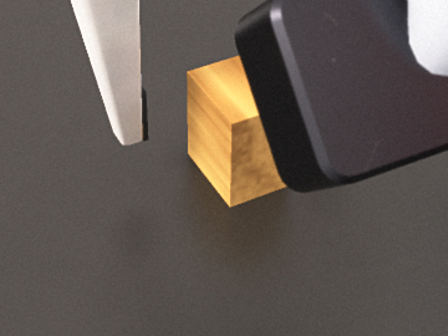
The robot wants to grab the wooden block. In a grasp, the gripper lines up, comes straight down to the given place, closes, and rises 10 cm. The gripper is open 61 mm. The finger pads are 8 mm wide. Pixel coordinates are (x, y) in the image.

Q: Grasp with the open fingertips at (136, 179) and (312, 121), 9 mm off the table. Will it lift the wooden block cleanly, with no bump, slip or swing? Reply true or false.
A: true
